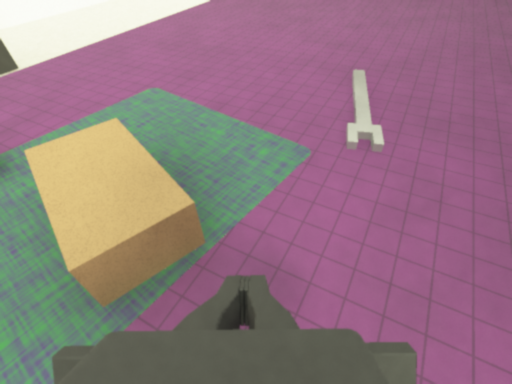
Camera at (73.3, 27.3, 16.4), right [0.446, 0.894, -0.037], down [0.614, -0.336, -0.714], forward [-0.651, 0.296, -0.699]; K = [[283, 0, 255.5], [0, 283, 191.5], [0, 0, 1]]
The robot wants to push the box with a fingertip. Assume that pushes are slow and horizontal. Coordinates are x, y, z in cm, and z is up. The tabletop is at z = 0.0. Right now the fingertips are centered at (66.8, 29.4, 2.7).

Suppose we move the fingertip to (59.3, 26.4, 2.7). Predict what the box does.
It slides along with almost no turn.
